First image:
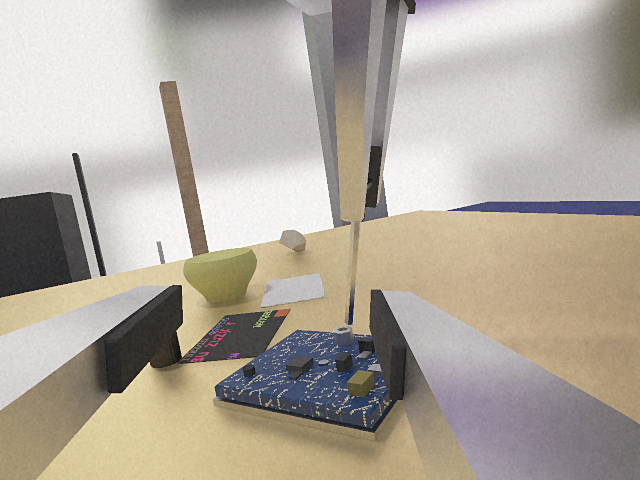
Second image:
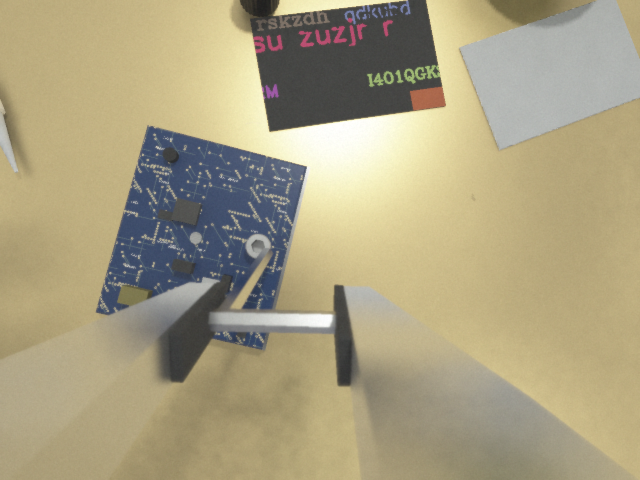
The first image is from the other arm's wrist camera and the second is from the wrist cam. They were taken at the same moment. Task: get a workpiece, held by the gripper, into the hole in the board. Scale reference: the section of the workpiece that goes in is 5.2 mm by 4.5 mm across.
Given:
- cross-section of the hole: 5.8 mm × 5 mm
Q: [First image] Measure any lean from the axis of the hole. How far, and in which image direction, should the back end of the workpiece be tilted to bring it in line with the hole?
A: 11° to the left
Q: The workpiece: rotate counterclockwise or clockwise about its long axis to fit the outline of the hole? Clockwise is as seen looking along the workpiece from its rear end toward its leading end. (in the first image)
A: clockwise
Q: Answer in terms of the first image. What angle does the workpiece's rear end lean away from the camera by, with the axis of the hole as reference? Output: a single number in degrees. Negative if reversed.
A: -9
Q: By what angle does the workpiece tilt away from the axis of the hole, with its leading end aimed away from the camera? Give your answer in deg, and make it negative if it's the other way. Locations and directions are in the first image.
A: 9
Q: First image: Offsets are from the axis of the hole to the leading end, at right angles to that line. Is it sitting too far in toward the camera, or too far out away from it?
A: Too far out away from it
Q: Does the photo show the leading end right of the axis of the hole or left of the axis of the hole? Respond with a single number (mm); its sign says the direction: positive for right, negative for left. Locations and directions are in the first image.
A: 3.9
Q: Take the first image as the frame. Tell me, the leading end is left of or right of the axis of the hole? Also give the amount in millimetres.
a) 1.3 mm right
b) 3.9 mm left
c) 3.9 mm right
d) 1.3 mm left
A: c
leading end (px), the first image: (349, 323)
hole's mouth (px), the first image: (342, 328)
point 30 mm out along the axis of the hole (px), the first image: (334, 275)
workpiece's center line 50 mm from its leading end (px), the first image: (355, 235)
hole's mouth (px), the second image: (258, 246)
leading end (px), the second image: (267, 253)
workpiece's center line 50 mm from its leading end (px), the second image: (243, 289)
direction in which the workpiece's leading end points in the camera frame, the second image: [0.01, -0.17, 0.98]
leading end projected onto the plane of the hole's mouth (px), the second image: (267, 253)
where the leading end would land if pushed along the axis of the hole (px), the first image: (349, 326)
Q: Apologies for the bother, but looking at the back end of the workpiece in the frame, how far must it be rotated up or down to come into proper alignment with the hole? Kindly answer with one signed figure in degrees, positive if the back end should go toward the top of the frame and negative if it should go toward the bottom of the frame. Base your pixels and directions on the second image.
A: +13°
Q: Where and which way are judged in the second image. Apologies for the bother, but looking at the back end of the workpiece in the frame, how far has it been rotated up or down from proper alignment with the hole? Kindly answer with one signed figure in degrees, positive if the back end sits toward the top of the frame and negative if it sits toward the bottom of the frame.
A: -13°
